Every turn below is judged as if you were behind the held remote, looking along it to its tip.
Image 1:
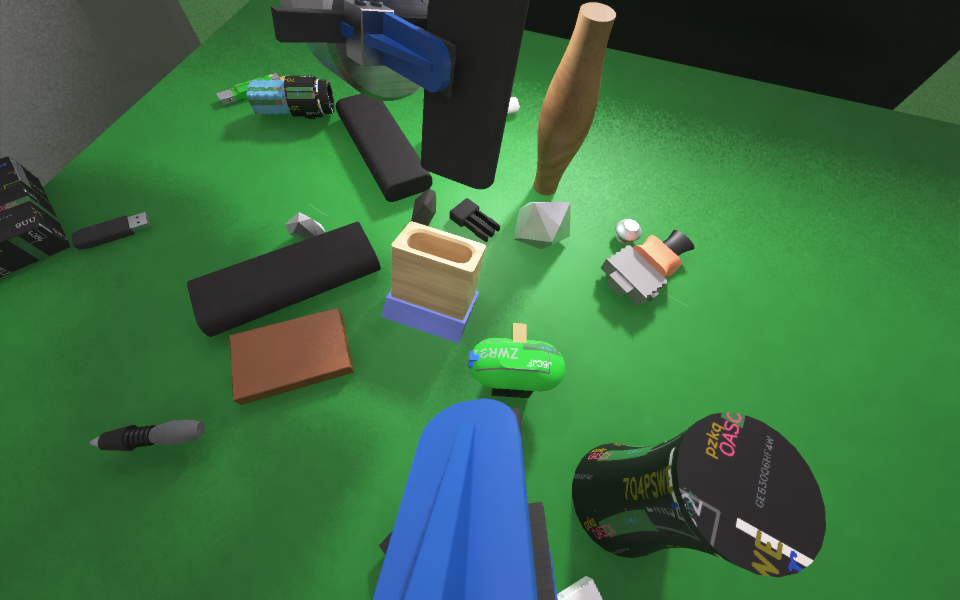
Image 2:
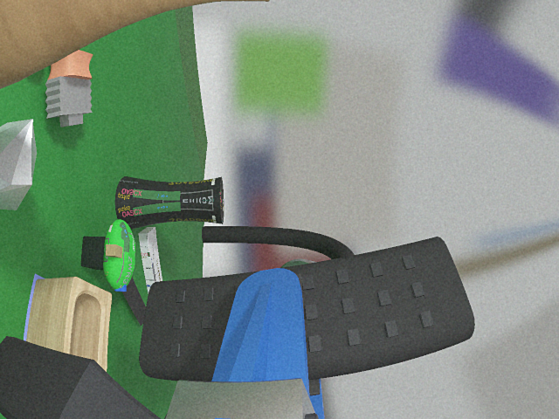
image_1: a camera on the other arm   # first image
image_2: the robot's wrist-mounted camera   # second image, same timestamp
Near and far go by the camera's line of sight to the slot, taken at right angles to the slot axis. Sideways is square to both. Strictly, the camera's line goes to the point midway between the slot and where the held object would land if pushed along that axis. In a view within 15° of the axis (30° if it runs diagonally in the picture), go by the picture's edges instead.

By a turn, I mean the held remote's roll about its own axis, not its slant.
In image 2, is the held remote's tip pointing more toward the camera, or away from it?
away
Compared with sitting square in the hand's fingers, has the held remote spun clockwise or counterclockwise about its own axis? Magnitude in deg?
counterclockwise, 26°
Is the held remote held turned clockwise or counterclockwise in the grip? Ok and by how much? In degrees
counterclockwise, 26°
